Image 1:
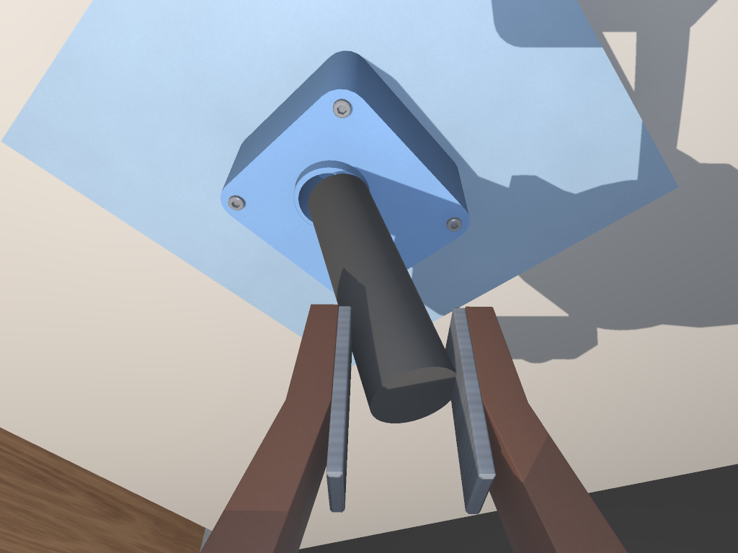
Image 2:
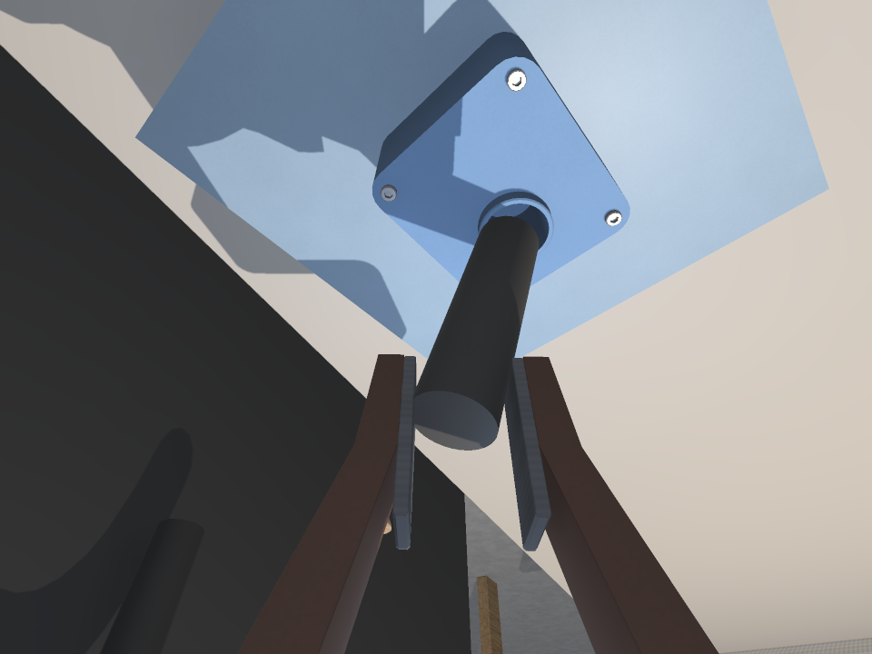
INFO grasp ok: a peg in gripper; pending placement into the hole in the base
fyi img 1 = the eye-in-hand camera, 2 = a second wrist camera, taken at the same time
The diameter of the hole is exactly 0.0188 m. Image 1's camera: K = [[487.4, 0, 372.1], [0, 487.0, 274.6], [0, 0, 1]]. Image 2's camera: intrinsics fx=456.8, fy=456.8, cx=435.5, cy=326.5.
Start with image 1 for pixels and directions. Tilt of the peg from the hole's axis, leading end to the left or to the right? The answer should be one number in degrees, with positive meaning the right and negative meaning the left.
-16
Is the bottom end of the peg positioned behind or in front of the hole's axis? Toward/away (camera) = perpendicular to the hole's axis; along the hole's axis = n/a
In front
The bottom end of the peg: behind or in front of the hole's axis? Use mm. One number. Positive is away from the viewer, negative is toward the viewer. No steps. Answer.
-2.3
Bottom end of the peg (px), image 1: (339, 201)
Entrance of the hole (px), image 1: (331, 201)
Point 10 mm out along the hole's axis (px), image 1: (329, 222)
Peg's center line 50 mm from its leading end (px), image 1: (391, 335)
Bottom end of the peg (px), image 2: (508, 243)
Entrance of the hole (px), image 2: (516, 233)
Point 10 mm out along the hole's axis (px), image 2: (520, 252)
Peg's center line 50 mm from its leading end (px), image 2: (469, 365)
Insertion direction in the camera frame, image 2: [0.00, -0.68, 0.73]
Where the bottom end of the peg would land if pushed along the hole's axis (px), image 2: (507, 238)
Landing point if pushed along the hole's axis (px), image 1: (339, 196)
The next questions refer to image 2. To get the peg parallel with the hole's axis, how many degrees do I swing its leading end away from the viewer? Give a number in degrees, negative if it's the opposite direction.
-5
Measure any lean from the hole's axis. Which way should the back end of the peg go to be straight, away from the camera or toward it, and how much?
Away from the camera, 5 degrees.
